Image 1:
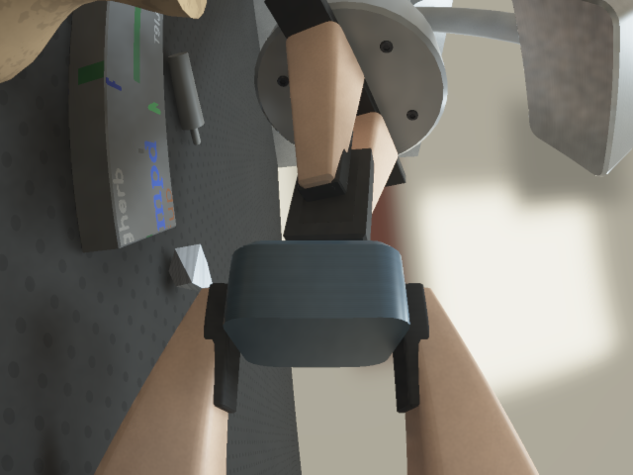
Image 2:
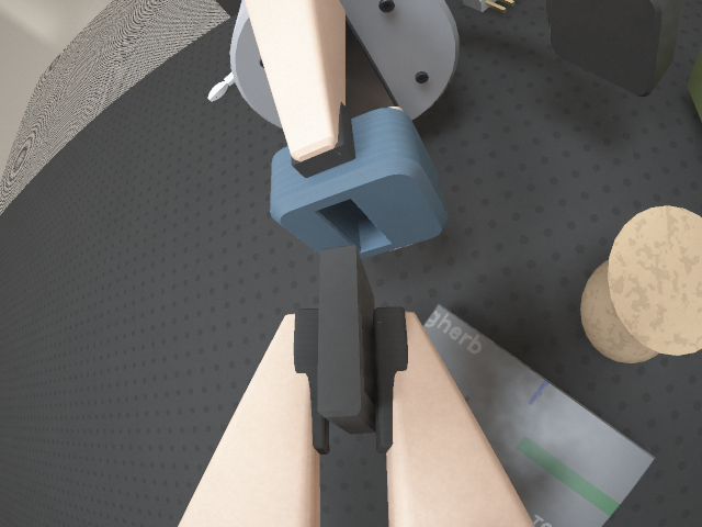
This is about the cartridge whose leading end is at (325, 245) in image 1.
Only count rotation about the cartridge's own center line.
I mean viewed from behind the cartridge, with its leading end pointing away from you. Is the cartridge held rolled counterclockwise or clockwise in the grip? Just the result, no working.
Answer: counterclockwise
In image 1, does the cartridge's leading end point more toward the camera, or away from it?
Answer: toward
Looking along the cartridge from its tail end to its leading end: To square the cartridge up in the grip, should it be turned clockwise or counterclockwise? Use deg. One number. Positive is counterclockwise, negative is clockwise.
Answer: -12
